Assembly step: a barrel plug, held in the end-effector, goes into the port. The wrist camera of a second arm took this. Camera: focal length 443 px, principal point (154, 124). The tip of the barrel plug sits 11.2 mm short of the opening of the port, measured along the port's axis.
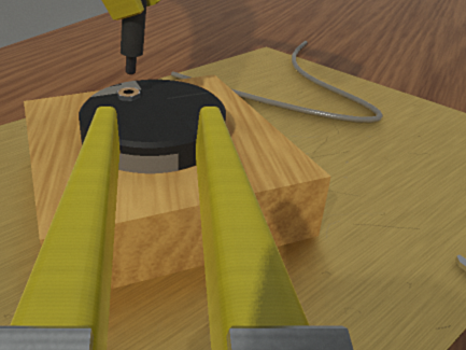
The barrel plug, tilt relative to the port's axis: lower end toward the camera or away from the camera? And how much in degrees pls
1 degree toward
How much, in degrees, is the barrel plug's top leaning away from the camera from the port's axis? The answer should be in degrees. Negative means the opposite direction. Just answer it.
1
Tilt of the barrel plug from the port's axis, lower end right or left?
Left
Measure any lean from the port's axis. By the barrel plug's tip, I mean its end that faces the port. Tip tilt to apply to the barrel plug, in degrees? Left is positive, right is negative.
-6°
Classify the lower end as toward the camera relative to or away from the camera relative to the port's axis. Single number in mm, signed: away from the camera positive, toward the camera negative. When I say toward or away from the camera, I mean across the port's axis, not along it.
-1.6
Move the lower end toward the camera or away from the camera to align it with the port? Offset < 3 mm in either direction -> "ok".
ok
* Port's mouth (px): (128, 91)
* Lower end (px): (130, 73)
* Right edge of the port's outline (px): (134, 91)
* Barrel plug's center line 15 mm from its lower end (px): (132, 45)
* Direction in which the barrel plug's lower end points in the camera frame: [-0.08, 0.89, 0.46]
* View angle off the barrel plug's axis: 69 degrees
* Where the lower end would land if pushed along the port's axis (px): (131, 92)
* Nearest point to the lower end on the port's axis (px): (127, 72)
